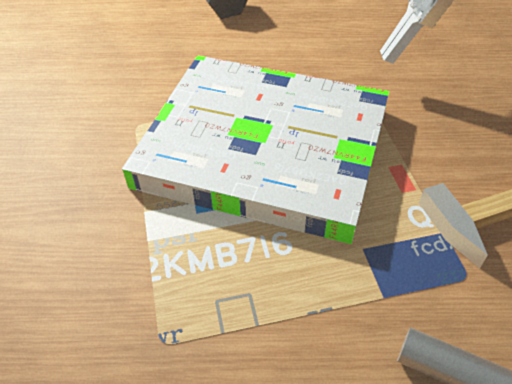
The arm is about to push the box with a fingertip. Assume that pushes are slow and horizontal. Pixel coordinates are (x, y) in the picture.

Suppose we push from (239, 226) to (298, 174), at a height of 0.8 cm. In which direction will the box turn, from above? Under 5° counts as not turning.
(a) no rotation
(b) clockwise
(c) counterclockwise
c
